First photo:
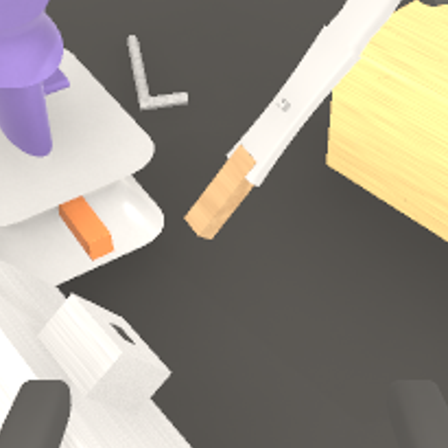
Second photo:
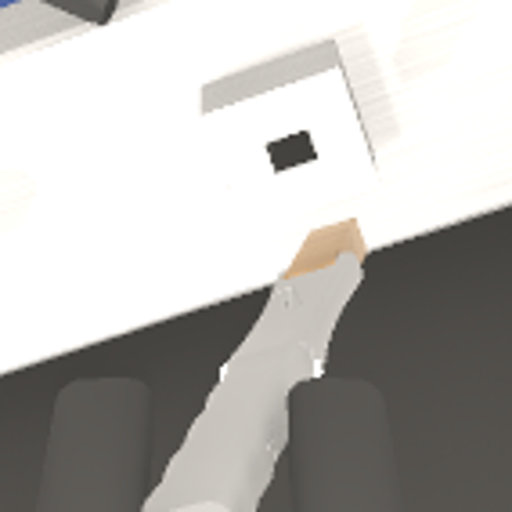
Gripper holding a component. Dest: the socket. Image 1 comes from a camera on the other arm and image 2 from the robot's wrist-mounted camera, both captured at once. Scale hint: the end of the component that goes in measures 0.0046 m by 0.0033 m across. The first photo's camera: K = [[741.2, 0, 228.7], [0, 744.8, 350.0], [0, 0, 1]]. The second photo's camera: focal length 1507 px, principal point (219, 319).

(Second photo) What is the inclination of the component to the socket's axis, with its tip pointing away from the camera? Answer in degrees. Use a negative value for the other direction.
+12
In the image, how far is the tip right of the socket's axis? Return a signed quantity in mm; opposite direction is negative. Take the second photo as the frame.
+3.5
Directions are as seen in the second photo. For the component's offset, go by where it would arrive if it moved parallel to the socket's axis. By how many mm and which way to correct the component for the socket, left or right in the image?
3.5 mm left
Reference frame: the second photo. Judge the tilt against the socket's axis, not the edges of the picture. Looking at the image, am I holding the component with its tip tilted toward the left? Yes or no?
No
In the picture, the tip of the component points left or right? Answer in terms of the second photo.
right
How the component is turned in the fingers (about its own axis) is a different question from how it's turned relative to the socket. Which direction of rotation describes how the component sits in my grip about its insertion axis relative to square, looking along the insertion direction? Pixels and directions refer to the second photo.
Counterclockwise
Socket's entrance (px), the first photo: (122, 333)
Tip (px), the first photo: (197, 229)
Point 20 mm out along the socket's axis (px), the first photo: (200, 240)
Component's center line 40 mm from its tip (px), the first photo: (360, 18)
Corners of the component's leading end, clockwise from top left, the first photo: (184, 218), (196, 222), (211, 239), (198, 236)
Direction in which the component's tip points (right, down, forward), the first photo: [-0.60, 0.69, 0.40]
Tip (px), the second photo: (338, 240)
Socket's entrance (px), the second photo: (291, 151)
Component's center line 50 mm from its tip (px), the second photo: (231, 449)
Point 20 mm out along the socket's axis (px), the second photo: (300, 232)
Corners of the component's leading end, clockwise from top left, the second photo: (310, 230), (356, 216), (367, 249), (322, 263)
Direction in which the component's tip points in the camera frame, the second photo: [0.21, -0.31, 0.93]
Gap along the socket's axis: 20.9 mm
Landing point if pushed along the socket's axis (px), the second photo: (325, 154)
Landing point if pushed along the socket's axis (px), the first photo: (117, 324)
